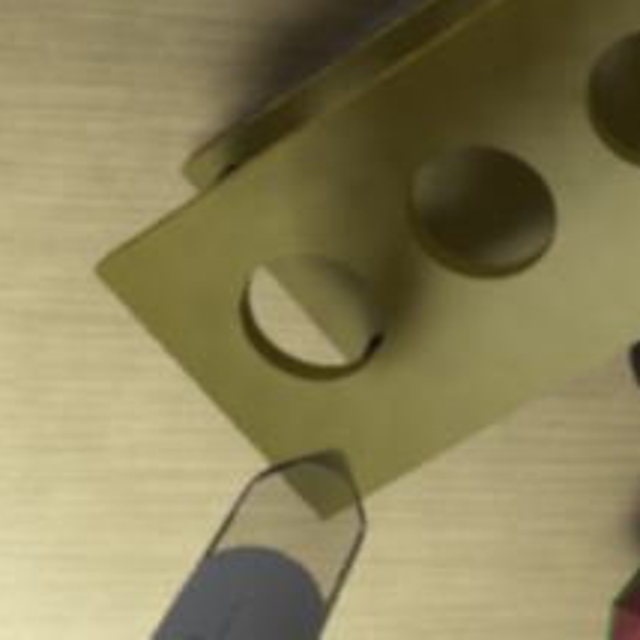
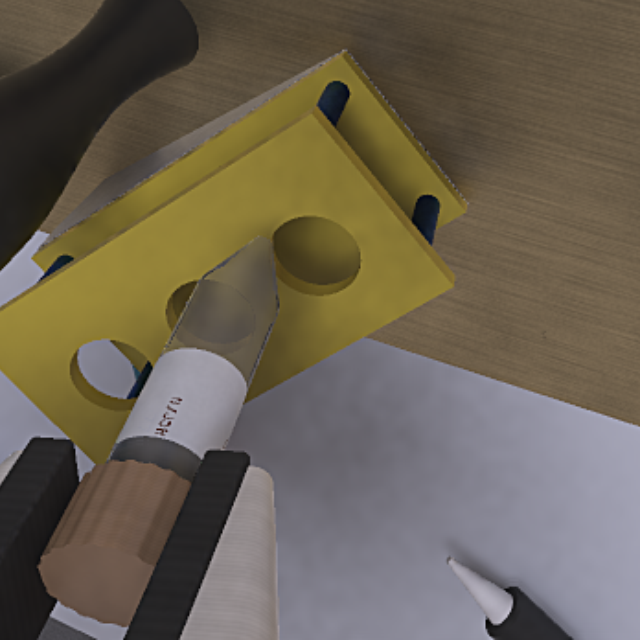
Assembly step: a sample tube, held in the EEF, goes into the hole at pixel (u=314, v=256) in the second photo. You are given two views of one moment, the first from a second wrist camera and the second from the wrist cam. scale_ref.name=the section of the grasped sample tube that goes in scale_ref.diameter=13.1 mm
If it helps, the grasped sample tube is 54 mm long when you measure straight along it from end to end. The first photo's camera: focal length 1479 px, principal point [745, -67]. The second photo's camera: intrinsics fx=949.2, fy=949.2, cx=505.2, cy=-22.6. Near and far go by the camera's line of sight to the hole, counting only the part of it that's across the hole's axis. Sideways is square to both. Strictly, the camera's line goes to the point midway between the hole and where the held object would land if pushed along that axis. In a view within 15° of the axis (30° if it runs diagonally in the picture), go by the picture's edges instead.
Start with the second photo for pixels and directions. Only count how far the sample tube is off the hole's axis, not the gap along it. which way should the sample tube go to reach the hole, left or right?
right
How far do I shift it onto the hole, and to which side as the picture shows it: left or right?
8.8 mm to the right
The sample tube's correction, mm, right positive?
8.8 mm
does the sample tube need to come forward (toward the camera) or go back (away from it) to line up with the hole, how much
back, 7.2 mm
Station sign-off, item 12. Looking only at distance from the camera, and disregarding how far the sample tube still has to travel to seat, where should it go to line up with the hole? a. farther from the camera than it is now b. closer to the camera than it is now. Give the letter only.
a
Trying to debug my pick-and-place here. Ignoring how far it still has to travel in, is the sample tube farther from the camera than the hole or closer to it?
Closer
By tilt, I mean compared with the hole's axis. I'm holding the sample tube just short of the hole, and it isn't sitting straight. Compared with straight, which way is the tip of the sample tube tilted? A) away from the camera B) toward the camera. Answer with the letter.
B
